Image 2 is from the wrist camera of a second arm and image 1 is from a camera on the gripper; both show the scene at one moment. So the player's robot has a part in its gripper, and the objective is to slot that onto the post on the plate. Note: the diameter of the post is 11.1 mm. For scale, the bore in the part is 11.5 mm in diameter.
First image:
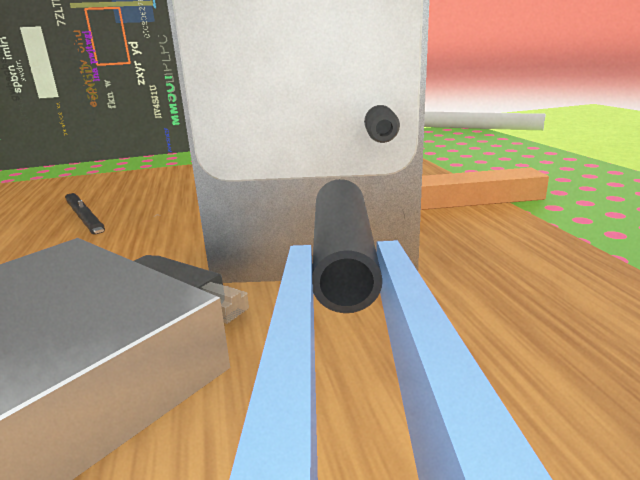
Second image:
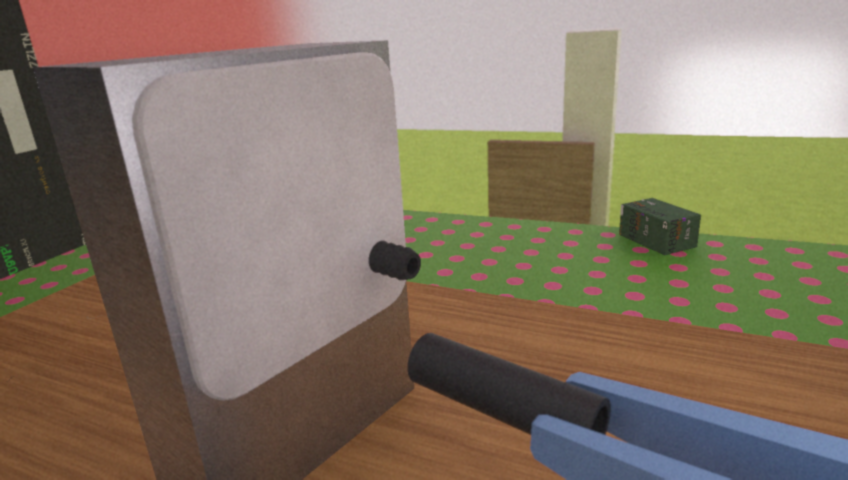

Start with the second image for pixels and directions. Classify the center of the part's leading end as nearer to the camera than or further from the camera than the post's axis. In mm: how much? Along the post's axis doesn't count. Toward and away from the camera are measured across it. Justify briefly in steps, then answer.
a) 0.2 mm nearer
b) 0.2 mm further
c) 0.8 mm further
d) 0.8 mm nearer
The second image: leading end at (423, 357), post at (412, 266)
The first image: leading end at (339, 202), post at (384, 128)
Let g be the gap along the axis, d the offset away from the second image's camera, and s the offset downward in the second image
s ≈ 24.9 mm
In the second image it looks 10.4 mm out along the axis: 0.8 g + 0.6 d - 0.05 s = 10.4
In the first image it looks 11.4 mm out along the axis: 0.21 g + 0.91 d + 0.36 s = 11.4
Solving: g = 15.2 mm, d = -0.8 mm
So: d
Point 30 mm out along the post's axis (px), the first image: (397, 148)
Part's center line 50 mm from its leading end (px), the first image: (346, 277)
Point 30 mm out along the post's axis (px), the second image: (493, 289)
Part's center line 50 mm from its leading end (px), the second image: (588, 425)
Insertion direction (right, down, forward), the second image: [-0.78, -0.18, 0.60]
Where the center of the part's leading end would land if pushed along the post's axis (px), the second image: (384, 341)
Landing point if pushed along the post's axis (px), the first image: (338, 187)
